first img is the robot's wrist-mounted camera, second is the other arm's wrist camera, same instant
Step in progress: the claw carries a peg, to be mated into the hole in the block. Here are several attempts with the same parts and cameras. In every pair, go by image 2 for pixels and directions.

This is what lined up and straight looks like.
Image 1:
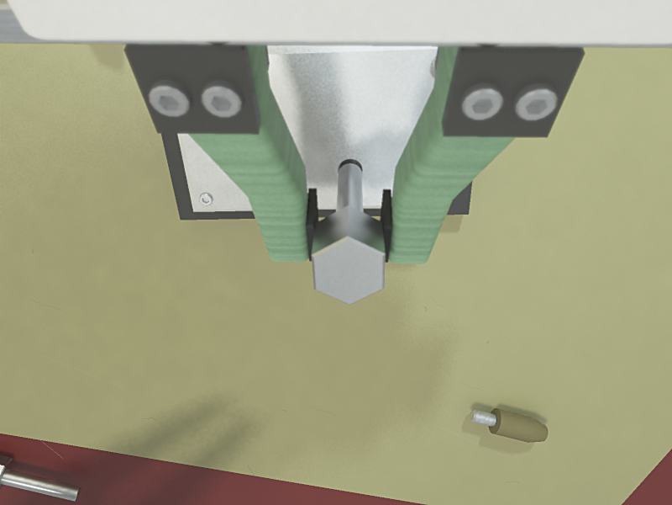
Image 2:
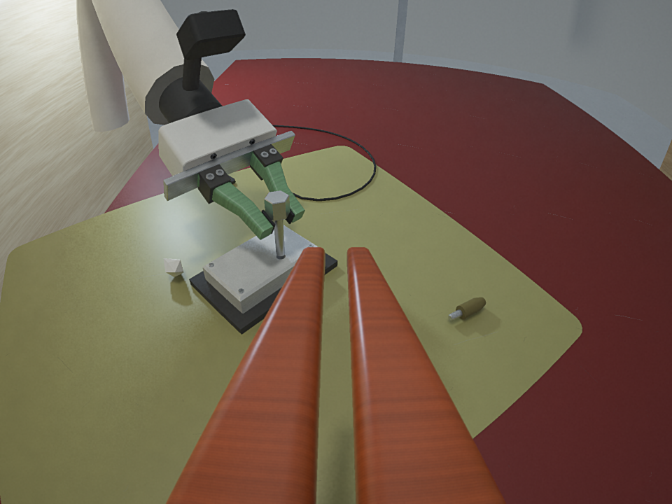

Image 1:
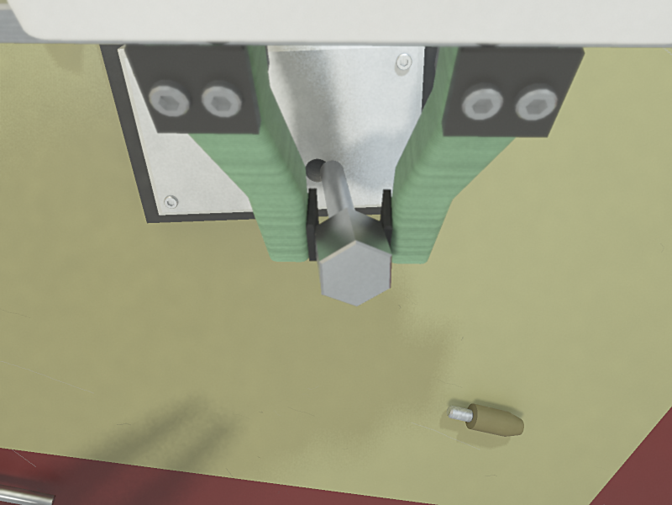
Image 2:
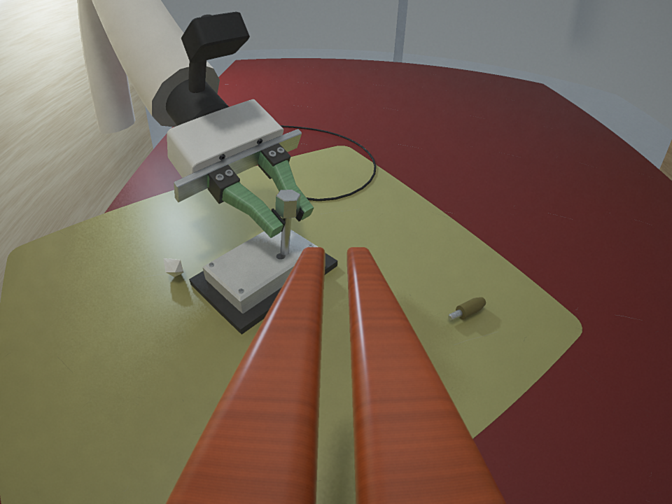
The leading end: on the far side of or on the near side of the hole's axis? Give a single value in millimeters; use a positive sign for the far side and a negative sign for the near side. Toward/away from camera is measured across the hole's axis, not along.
3
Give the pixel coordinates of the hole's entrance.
[280, 256]

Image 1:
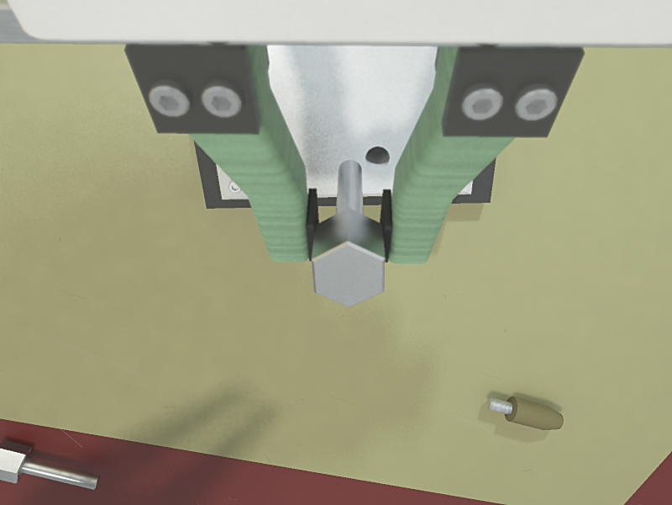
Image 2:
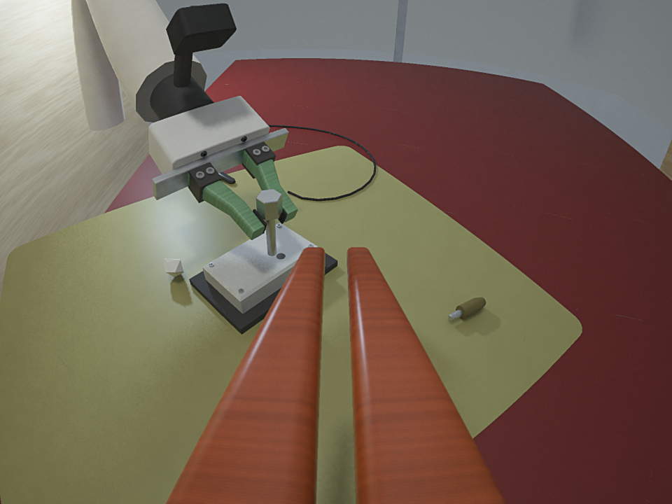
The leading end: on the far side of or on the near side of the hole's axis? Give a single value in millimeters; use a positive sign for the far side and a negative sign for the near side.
-5
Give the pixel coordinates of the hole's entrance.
[280, 256]

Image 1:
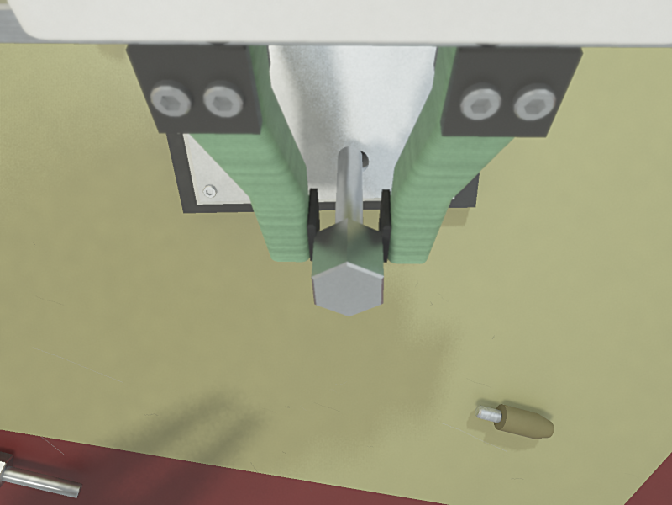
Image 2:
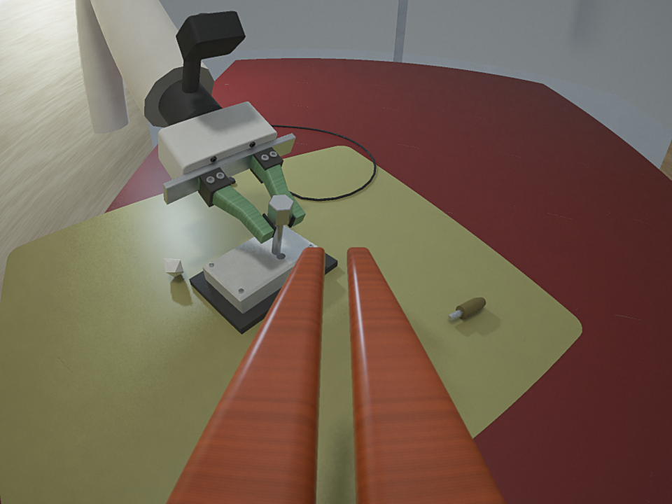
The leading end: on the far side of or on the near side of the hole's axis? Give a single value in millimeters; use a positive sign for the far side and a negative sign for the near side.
1
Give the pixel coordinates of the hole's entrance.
[280, 256]
